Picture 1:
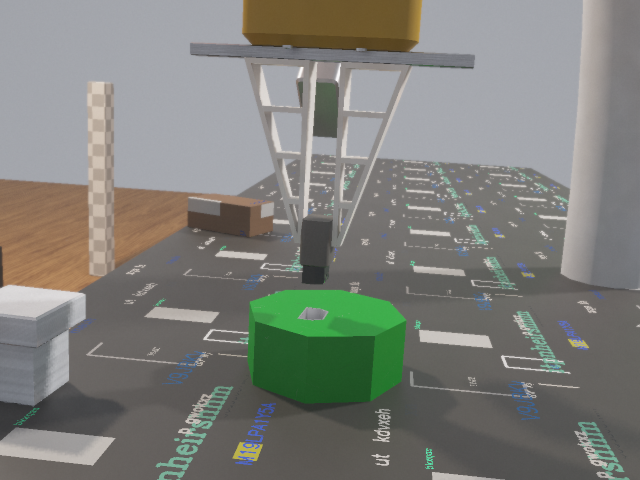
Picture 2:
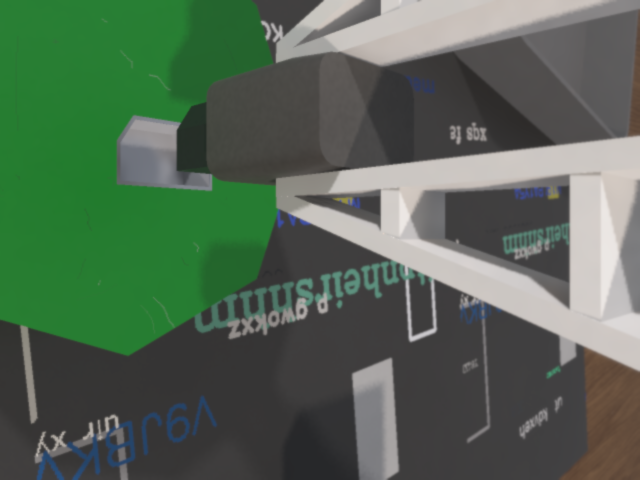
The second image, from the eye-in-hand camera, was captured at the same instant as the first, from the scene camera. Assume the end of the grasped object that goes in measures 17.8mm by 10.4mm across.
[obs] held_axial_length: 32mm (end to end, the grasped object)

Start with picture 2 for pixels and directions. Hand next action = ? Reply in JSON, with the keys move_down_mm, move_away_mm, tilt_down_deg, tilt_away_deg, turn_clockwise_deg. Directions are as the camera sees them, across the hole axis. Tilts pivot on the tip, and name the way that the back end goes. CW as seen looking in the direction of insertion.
{"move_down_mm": 0.0, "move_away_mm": 0.3, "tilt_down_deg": 0, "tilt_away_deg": 0, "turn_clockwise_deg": 0}
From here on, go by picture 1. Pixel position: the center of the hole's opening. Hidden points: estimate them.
(314, 314)
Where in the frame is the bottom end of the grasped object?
(315, 280)
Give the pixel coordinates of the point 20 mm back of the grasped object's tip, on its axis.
(318, 240)
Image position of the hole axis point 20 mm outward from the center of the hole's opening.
(316, 275)
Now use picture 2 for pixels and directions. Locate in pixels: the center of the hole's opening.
(167, 154)
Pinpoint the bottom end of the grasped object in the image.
(223, 143)
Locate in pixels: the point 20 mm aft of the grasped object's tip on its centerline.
(307, 128)
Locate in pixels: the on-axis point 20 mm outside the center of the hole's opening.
(233, 142)
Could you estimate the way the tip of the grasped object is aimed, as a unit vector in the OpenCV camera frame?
[-0.73, 0.00, 0.69]
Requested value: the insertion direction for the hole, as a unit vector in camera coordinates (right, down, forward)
[-0.73, 0.00, 0.69]
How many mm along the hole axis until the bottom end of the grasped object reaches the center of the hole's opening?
17.7 mm
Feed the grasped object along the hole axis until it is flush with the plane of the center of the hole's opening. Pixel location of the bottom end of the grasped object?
(165, 154)
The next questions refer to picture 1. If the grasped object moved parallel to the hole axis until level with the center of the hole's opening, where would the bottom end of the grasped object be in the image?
(314, 313)
